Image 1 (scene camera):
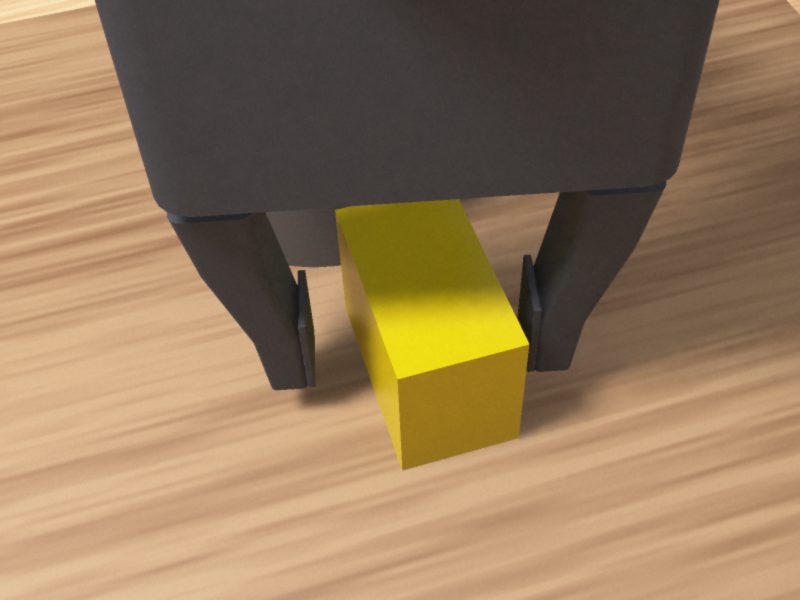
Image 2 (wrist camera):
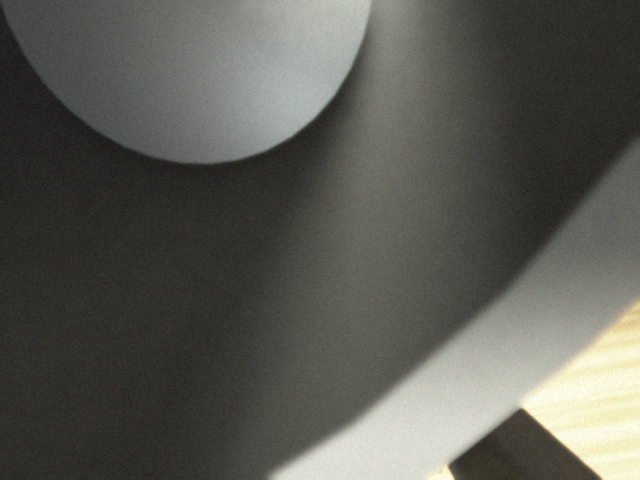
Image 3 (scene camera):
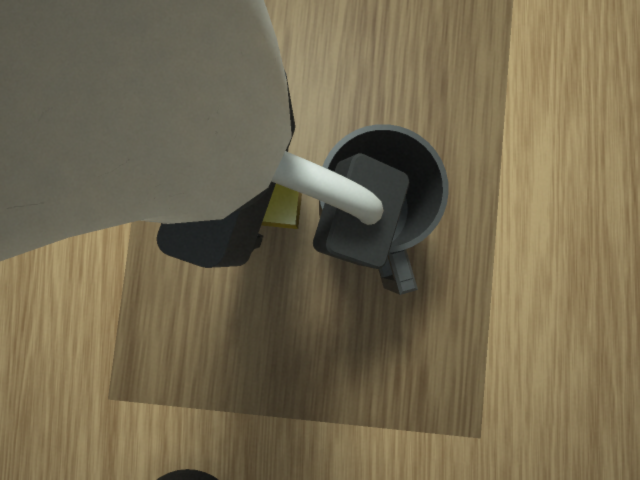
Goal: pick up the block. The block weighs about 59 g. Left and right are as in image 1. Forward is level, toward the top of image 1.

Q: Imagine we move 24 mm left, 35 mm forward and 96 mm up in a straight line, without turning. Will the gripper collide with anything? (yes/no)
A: no
